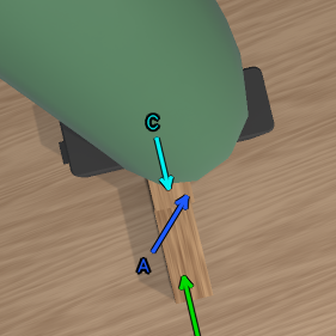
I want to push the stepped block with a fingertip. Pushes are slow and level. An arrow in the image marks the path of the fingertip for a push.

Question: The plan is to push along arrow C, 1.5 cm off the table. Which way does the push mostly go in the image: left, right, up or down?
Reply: down

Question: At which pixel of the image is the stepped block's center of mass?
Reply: (174, 215)

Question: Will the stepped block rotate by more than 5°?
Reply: No
